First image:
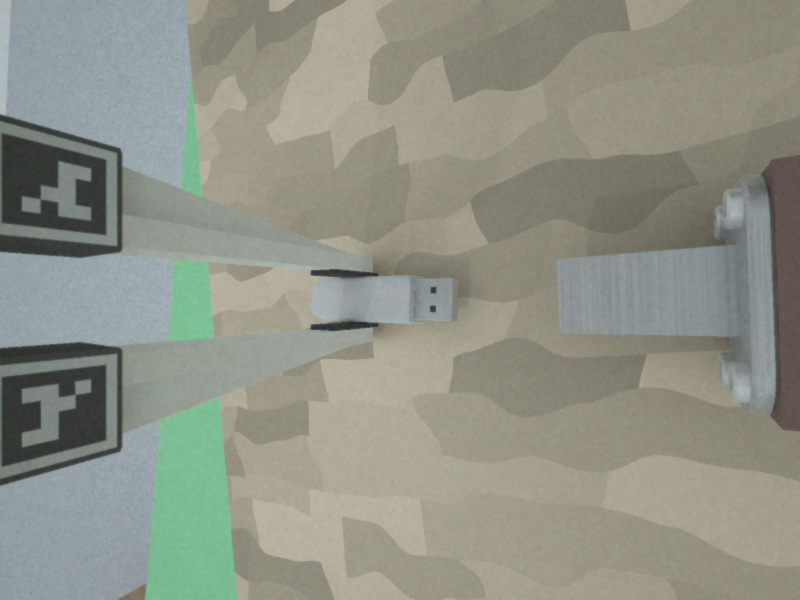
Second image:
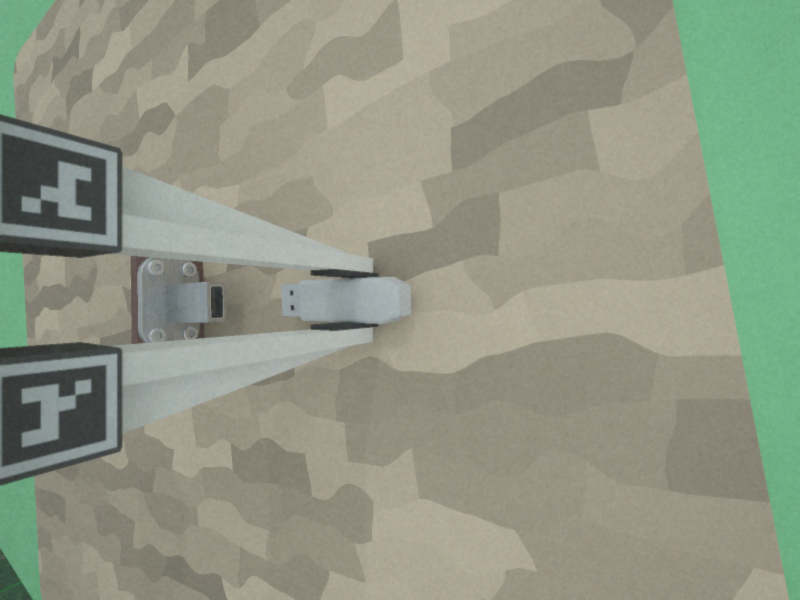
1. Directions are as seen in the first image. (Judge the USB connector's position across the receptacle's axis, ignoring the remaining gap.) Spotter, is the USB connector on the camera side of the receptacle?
No
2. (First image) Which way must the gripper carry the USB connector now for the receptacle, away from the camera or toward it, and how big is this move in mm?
Toward the camera, 8.4 mm.
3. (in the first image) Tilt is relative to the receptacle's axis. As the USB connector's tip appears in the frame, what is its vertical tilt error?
Tip tilted down
